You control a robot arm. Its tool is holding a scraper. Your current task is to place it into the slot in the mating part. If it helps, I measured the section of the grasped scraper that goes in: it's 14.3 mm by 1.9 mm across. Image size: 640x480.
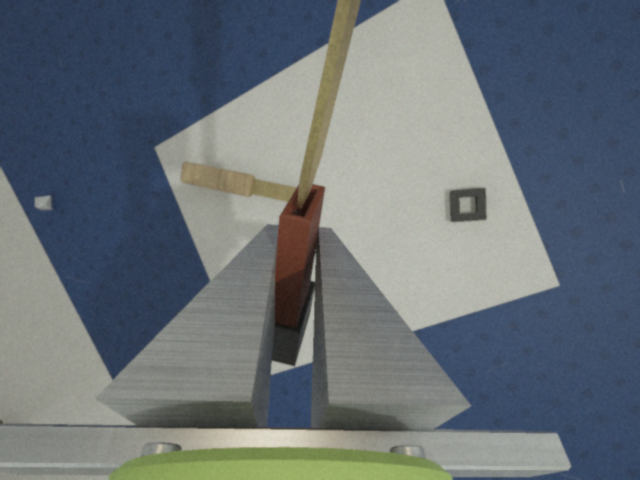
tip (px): x=304, y=198
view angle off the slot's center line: 63 degrees
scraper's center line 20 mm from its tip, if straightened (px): x=314, y=108
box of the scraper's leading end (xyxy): [296, 189, 310, 208]
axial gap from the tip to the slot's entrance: 0.9 mm
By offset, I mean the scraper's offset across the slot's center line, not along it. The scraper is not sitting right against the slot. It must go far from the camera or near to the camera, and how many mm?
Far from the camera, by 1.8 mm.
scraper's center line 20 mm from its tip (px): x=324, y=111
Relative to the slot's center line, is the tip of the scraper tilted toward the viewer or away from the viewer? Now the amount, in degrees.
1 degree away
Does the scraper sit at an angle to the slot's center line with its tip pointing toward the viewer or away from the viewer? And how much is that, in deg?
1 degree away
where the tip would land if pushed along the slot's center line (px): x=303, y=202
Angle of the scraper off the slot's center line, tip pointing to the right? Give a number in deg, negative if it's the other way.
-6
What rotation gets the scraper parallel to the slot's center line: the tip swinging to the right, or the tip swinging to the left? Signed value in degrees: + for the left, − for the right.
-6
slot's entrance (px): x=304, y=198
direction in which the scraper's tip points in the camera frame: [-0.23, 0.77, 0.59]
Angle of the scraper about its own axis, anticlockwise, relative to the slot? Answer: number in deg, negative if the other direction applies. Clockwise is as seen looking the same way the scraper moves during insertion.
0
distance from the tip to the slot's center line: 1.8 mm
